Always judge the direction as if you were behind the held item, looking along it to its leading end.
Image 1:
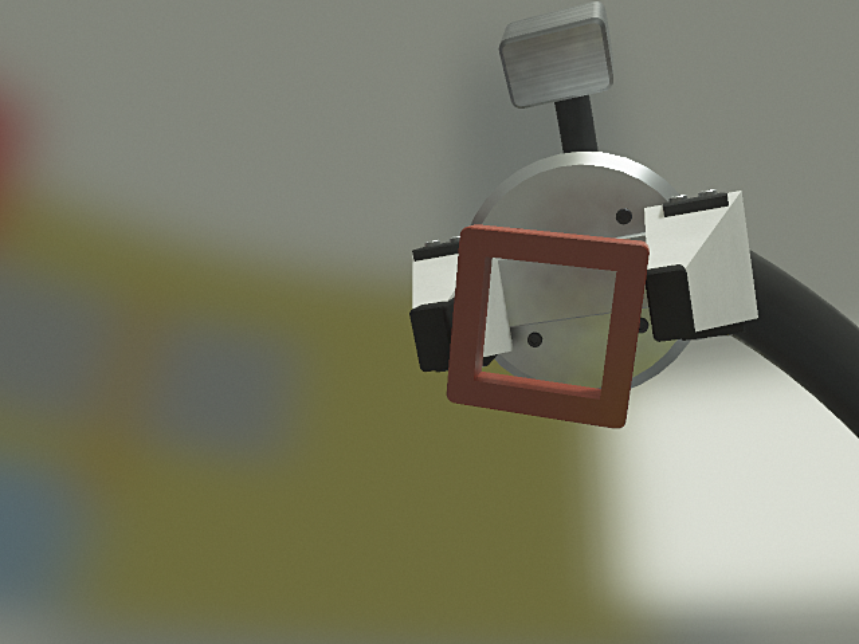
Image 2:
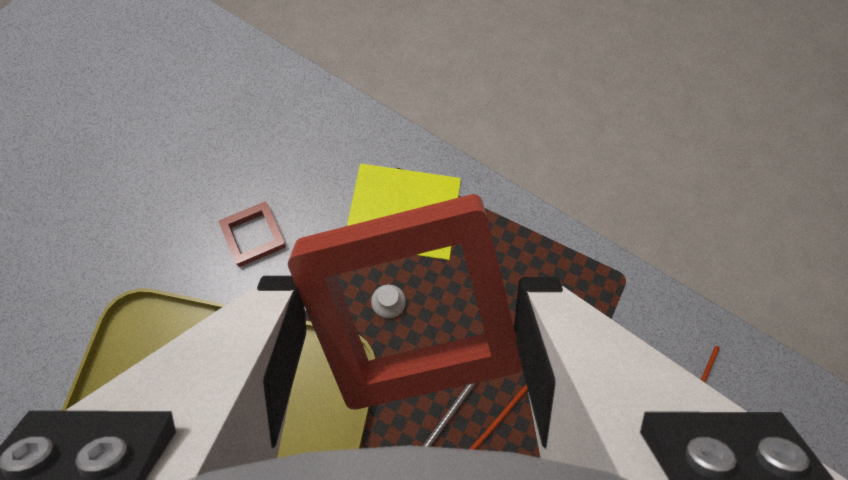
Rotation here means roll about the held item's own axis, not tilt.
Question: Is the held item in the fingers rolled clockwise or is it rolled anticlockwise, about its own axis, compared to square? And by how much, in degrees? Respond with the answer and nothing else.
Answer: 16° anticlockwise
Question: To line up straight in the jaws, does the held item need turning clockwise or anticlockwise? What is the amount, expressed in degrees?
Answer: 16° clockwise
